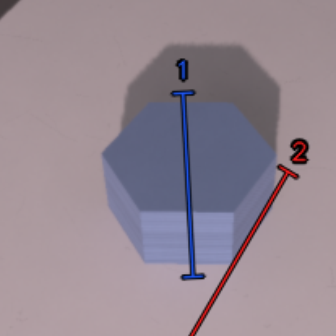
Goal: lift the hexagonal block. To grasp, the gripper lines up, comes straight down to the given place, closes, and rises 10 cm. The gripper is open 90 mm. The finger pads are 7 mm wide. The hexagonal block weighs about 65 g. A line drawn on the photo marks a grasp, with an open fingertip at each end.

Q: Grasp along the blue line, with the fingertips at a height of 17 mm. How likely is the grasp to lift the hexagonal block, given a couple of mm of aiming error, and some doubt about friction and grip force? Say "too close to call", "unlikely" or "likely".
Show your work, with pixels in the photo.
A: Open fingertips: [183, 93] and [193, 276]
Way in: clear.
The fingers overlap it by 11 mm from their tips.
Width at the pads: 54 mm
Once gripped, the pads press on it head-on.
Weight: about 65 g
Center of mass: [189, 181], 1 mm horizontally from the middle of where it's gripped
The pads can hold that.
Answer: likely
